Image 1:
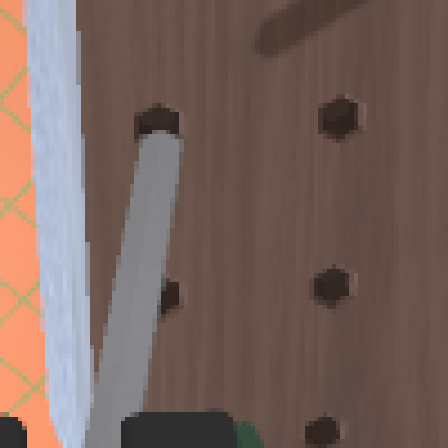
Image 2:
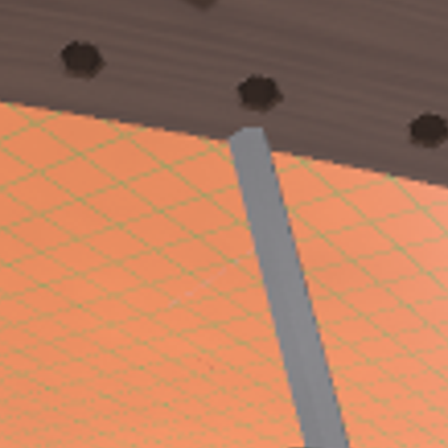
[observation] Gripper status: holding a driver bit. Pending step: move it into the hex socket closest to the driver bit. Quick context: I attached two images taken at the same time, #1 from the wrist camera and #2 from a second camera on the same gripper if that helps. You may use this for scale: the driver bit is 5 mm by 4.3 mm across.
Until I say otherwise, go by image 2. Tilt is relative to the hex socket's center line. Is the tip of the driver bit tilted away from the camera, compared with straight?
No
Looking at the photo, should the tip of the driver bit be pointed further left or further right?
It should be pointed further right.
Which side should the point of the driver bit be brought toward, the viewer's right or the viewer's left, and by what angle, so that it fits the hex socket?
The viewer's right, 16°
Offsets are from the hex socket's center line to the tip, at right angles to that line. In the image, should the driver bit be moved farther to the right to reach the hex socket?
Yes
